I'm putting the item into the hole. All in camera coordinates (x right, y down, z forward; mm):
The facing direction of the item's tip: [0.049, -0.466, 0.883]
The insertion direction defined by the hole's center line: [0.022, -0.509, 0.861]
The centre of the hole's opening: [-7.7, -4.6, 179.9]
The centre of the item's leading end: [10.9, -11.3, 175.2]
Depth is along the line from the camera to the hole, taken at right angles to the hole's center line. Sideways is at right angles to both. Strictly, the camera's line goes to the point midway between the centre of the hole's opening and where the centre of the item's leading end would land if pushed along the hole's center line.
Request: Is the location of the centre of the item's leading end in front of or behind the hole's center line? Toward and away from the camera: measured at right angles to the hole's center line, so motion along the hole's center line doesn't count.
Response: In front

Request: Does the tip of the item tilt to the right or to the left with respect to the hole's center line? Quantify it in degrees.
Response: 1.6° right

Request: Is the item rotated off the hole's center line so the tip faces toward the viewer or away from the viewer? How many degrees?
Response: 2.7° away

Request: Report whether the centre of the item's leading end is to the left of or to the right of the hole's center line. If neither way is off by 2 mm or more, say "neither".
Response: Right
